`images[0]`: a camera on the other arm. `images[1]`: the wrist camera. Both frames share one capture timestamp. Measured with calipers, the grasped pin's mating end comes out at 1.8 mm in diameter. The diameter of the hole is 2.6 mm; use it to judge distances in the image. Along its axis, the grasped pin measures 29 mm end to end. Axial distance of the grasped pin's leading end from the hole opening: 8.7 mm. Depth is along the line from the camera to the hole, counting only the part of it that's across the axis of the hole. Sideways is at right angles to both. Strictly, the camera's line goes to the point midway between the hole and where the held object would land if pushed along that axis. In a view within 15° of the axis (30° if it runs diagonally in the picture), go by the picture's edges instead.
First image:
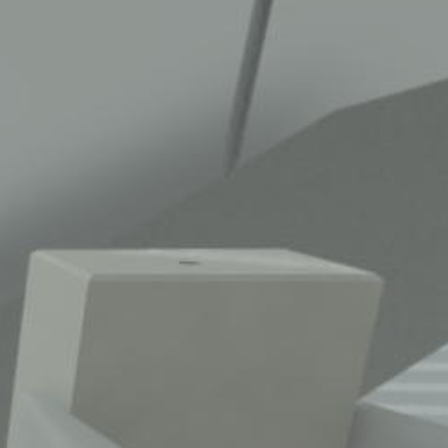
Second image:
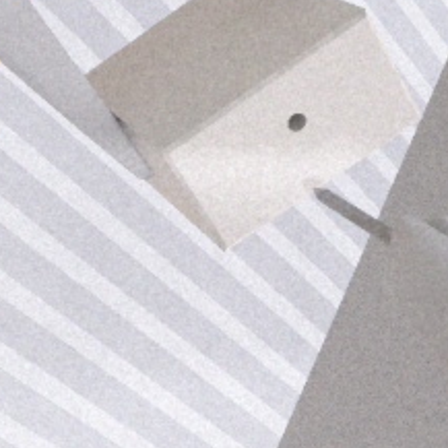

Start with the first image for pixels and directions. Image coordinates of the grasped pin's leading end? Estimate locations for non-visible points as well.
(224, 184)
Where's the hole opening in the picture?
(191, 263)
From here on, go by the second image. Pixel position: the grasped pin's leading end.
(313, 189)
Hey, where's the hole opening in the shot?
(297, 122)
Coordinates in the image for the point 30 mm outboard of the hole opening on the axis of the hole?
(426, 200)
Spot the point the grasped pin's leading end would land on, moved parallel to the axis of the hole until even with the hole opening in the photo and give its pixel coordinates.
(282, 167)
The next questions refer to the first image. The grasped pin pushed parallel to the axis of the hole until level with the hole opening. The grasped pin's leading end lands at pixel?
(211, 256)
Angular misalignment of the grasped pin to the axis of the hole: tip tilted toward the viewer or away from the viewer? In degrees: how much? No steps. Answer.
away, 3°
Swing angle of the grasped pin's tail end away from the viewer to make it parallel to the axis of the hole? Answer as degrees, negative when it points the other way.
3
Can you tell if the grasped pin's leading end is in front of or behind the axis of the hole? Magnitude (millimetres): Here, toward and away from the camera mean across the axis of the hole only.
behind, 6.1 mm
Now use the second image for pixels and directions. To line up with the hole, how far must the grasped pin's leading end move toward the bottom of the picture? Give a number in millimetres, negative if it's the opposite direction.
-6.0
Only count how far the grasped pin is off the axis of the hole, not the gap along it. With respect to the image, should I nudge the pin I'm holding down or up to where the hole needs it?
up
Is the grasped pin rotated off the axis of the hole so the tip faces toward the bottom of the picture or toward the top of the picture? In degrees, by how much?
down, 1°
